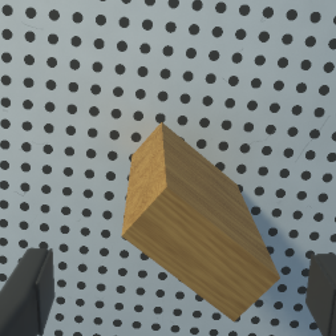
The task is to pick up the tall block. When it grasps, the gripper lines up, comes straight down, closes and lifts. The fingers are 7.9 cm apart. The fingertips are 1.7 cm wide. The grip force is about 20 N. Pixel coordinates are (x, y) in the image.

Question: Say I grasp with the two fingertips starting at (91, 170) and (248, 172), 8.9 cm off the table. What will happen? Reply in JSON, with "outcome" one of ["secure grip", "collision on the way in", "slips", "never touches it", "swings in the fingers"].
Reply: {"outcome": "slips"}
